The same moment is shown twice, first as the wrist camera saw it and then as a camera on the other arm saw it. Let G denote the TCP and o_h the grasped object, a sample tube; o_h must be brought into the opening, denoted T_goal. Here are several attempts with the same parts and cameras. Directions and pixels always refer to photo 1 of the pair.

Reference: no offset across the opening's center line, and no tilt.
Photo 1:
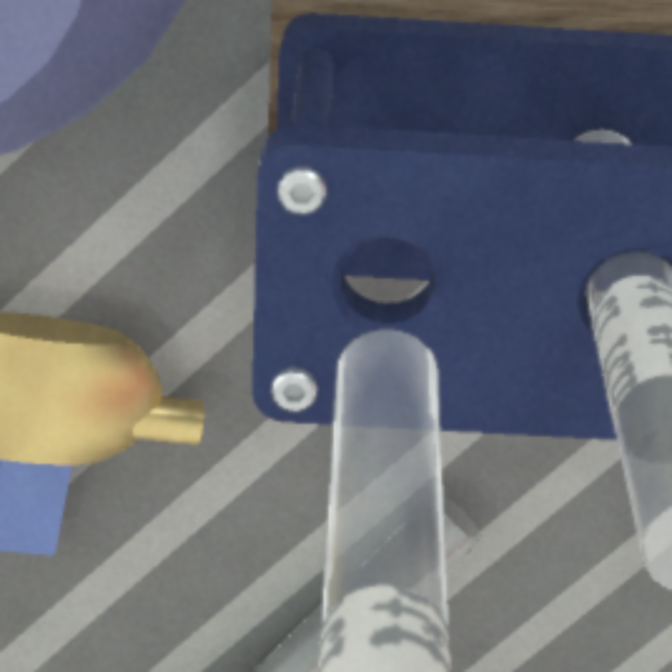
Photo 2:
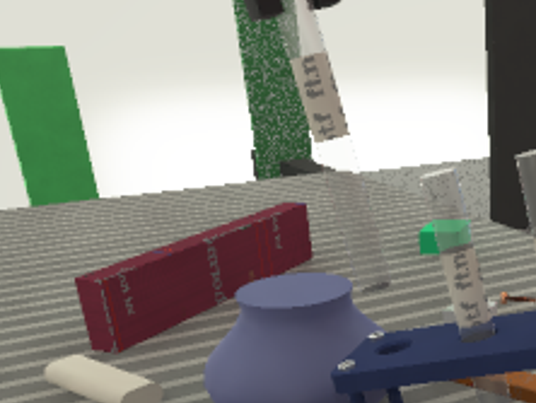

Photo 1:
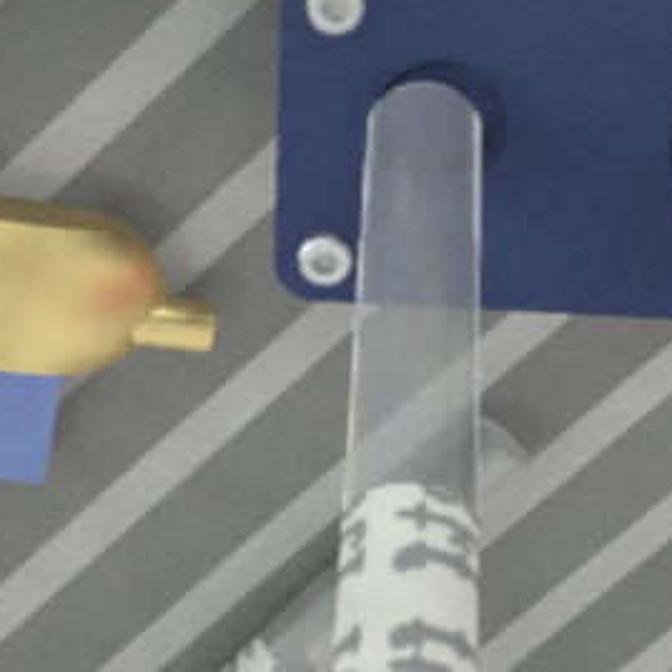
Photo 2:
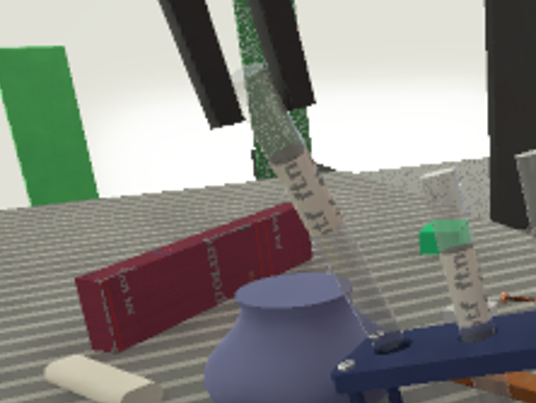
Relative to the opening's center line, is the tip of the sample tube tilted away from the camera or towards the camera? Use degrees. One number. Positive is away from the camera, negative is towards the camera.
-22
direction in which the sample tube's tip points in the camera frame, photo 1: [0.03, -0.78, 0.62]
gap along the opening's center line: 2.1 mm

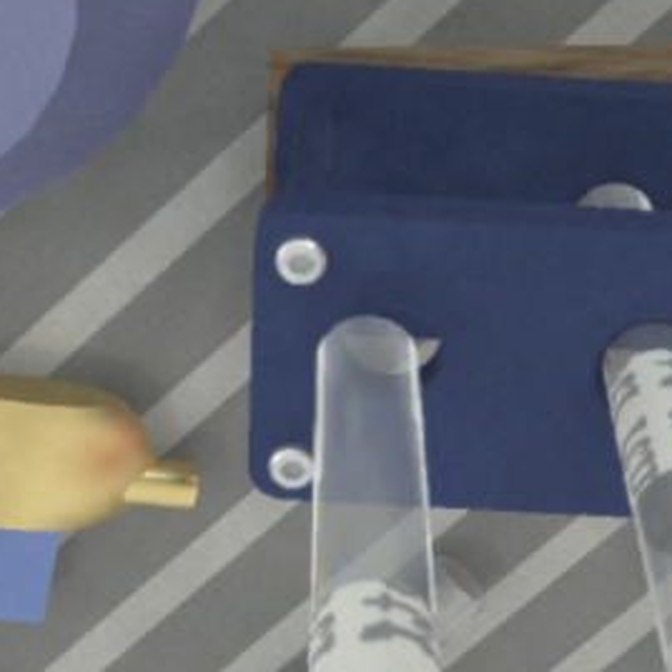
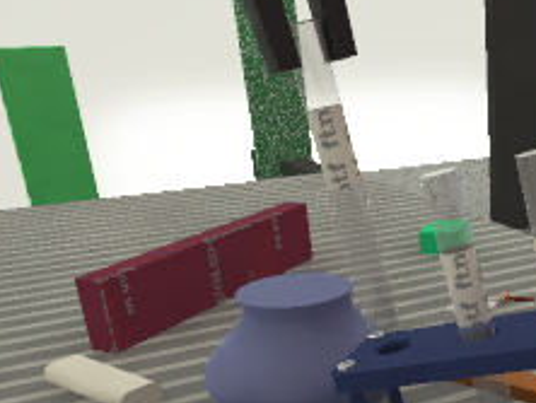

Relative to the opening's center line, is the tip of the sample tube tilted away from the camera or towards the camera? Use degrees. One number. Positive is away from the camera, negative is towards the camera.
-1
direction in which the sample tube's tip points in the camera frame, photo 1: [-0.03, -0.51, 0.86]
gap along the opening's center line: 6.6 mm

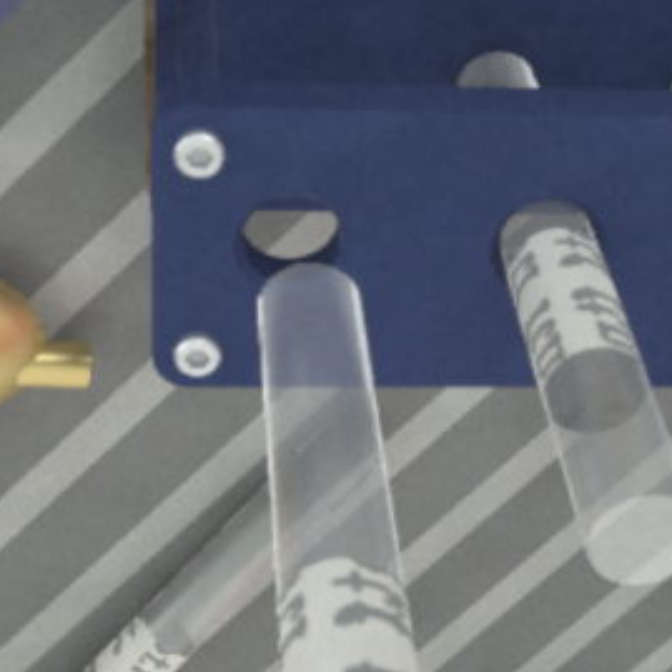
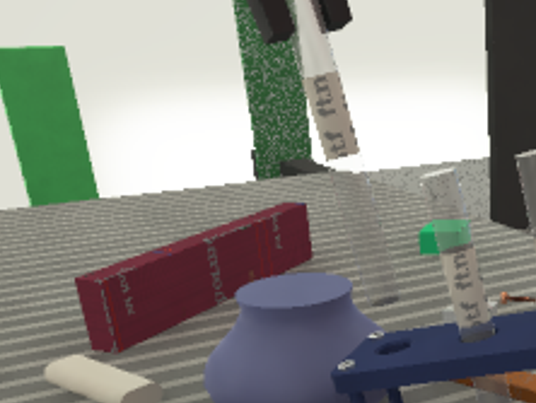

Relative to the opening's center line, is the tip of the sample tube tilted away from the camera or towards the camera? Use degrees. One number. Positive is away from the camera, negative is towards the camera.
0
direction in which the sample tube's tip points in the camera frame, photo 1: [-0.10, -0.58, 0.81]
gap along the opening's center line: 15.6 mm
